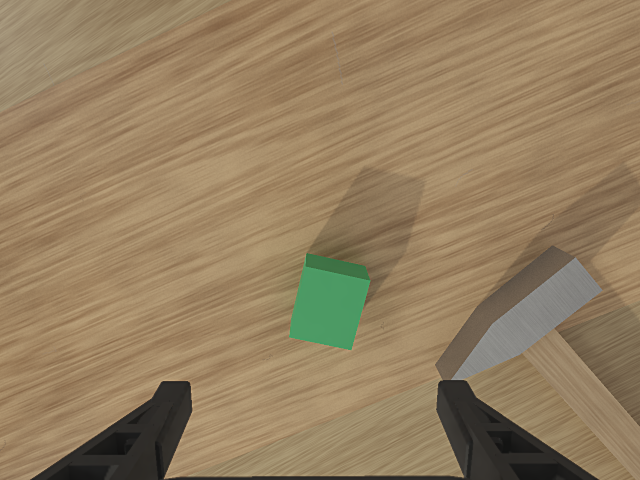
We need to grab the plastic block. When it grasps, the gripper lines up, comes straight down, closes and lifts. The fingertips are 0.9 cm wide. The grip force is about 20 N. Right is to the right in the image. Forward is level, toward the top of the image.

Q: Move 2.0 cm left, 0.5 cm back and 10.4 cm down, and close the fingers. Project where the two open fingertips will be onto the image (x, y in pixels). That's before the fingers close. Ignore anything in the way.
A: (204, 294) and (350, 294)

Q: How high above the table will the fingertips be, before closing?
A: 0.9 cm

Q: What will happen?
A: A finger hits the plastic block on the way in.

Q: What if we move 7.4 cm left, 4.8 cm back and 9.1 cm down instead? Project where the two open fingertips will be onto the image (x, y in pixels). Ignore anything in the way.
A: (99, 381) and (247, 380)

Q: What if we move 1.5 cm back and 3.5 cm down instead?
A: (217, 378) and (412, 378)

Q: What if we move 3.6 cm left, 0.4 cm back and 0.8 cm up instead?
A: (66, 424) and (324, 423)

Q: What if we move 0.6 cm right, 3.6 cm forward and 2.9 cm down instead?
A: (222, 259) and (439, 259)

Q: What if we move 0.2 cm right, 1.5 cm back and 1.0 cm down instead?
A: (208, 417) and (432, 417)

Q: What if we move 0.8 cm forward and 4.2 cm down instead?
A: (217, 318) and (411, 318)

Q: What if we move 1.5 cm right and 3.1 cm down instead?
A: (251, 350) and (454, 349)
